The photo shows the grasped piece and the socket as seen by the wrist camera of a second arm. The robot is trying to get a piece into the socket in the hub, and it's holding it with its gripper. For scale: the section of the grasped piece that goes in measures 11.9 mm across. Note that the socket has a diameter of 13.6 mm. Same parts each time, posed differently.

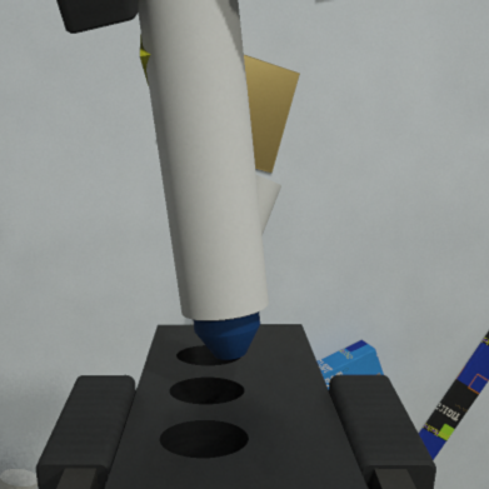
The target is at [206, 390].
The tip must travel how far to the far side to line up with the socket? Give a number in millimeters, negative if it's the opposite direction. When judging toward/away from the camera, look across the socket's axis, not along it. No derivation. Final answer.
-3
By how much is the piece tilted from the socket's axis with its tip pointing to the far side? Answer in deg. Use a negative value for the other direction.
0
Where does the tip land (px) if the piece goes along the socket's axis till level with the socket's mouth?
[230, 384]
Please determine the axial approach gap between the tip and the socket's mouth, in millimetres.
6

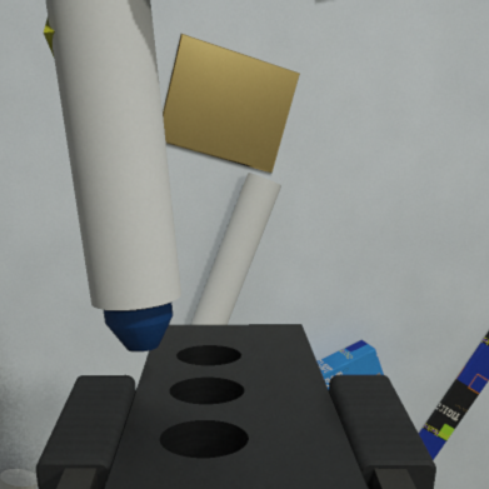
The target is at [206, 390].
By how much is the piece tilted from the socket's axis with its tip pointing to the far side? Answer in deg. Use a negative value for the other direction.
-1
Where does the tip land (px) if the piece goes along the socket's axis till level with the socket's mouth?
[144, 390]
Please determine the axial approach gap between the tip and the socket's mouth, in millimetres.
8

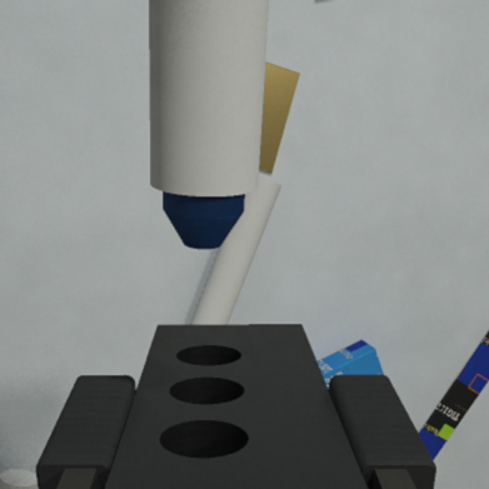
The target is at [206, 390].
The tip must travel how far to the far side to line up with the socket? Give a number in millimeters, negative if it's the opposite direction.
12
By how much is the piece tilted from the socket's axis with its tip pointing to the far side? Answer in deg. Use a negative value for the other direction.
7
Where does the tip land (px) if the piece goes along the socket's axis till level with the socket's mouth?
[204, 416]
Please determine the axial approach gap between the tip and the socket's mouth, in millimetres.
28

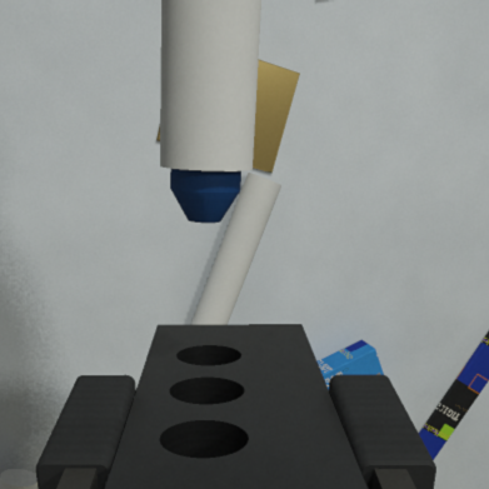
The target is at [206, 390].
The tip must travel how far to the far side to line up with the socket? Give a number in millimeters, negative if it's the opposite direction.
-5
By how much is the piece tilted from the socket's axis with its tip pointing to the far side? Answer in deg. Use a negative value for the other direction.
0
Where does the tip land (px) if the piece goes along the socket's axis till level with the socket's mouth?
[206, 381]
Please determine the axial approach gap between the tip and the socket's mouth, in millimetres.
29

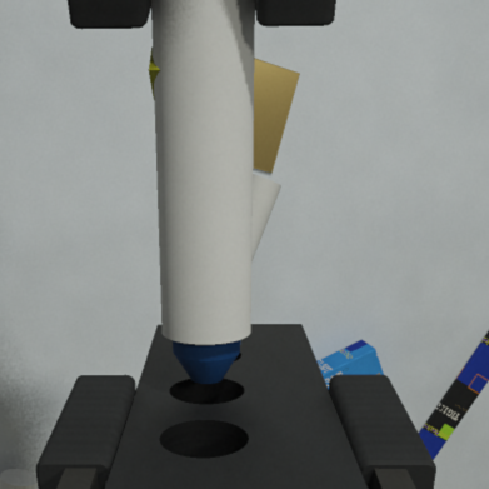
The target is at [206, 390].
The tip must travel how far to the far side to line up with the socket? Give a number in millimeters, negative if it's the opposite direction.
0
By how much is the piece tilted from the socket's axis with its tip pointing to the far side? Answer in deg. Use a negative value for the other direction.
0
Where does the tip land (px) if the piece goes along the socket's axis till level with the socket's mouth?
[206, 390]
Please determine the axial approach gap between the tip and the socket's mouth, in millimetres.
2
